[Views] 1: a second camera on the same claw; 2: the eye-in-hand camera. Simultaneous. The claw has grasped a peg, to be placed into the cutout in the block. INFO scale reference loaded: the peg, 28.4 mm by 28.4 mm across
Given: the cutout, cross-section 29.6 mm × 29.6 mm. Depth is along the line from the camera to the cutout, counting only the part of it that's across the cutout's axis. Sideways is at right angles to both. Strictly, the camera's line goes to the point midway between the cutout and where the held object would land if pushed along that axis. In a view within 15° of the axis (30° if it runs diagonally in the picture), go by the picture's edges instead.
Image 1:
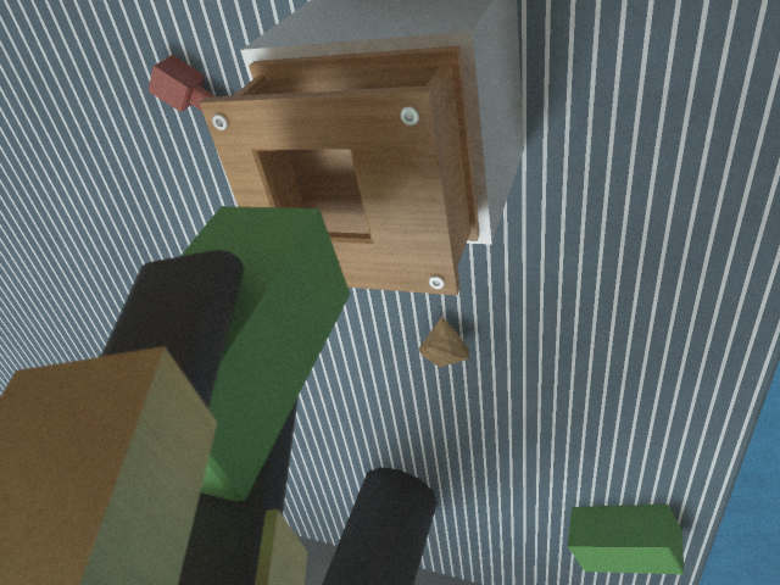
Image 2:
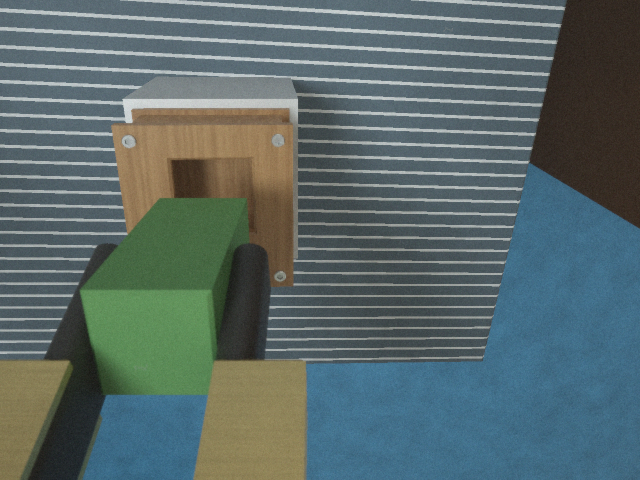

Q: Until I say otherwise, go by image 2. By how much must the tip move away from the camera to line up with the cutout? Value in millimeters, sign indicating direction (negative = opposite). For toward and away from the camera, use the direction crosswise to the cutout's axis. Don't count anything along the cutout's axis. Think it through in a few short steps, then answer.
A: Image 2: tip at [207, 236], cutout at [213, 198]
Image 1: tip at [288, 248], cutout at [313, 197]
Let g be the gap along the axis, d the offset away from image 2's camera, and s the offset to the right in image 2
s ≈ 1.3 mm
In image 2 it looks 13.2 mm out along the axis: 0.36 g + 0.93 d - 0.01 s = 13.2
In image 1 it looks 14.5 mm out along the axis: 0.66 g - 0.36 d - 0.66 s = 14.5
Solving: g = 25.6 mm, d = 4.3 mm
=> -4.3
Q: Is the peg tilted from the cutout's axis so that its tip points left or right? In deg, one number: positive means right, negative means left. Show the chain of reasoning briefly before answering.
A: Tip at [207, 236]
50 mm back along its center line: [166, 319]
If it were straight, that would be at [186, 322]
The difference has a component of 19.6 px left
At about 4.18 px/mm, that's 19.6 / 4.18 = 4.7 mm
Its rear end leans asin(4.7 / 50) = 5° that way, so its tip points right
=> 5
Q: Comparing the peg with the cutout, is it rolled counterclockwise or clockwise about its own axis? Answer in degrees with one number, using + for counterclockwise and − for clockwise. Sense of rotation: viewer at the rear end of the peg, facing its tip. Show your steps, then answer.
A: Across its tip, its midline runs from [168, 236] to [246, 236]
Matched to the cutout, that would run from [168, 236] to [246, 237]
So it's rolled about 1° counterclockwise
=> 1
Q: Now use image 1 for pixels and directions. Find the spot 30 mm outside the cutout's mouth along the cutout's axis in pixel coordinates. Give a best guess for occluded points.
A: [266, 258]
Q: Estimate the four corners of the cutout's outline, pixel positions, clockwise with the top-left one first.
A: [255, 152], [348, 150], [369, 240], [283, 237]
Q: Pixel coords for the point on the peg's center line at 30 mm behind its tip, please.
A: [233, 334]
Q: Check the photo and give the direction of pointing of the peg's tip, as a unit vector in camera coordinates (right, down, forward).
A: [0.32, -0.68, 0.65]
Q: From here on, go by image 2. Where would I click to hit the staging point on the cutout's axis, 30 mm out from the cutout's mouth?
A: [204, 230]
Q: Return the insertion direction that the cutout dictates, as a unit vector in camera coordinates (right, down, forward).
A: [-0.09, -0.40, 0.91]
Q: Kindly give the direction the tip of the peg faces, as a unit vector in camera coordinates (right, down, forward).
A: [0.00, -0.39, 0.92]
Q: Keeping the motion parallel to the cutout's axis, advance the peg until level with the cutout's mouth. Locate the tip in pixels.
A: [214, 208]
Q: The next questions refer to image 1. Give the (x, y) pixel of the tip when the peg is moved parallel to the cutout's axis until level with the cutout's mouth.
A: [327, 197]
